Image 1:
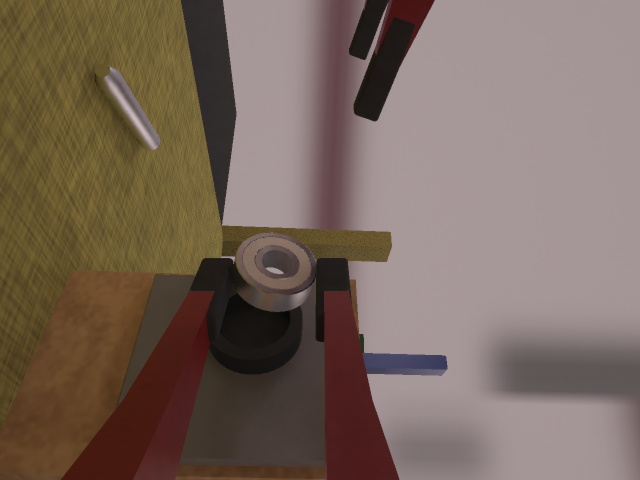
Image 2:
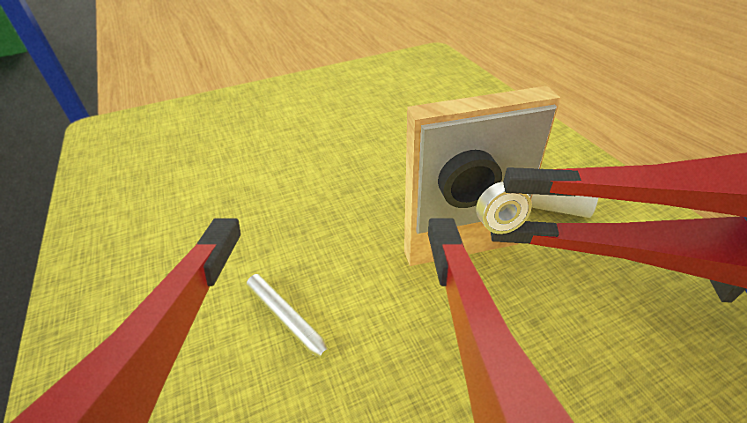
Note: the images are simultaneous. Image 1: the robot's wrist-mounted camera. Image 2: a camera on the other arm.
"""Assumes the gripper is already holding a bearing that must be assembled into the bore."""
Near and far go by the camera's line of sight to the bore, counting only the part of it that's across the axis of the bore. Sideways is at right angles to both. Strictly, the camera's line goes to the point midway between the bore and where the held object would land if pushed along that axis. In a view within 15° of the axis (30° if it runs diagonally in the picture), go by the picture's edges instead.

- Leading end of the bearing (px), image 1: (272, 279)
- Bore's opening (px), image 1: (254, 317)
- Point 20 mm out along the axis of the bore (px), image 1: (251, 278)
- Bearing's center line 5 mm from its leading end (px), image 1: (275, 268)
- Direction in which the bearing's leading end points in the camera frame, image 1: [-0.25, 0.69, 0.68]
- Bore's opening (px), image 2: (472, 184)
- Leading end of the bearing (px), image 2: (500, 204)
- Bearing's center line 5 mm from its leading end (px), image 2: (504, 209)
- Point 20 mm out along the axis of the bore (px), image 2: (488, 210)
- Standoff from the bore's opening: 23.7 mm
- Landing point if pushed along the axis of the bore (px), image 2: (479, 174)
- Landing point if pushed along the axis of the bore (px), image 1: (273, 325)
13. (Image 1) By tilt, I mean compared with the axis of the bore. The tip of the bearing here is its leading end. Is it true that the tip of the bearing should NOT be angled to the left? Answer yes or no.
yes
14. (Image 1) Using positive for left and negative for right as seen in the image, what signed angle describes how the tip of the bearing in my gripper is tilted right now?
11°
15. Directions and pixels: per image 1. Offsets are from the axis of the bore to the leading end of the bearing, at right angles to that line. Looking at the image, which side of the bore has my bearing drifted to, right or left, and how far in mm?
Right, 6.2 mm
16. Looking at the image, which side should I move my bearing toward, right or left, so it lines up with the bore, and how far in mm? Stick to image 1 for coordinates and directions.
Left, 6.2 mm
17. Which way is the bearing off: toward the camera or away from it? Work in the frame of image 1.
Toward the camera, 3.7 mm.
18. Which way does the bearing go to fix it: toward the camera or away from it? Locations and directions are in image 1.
Away from the camera, 3.7 mm.
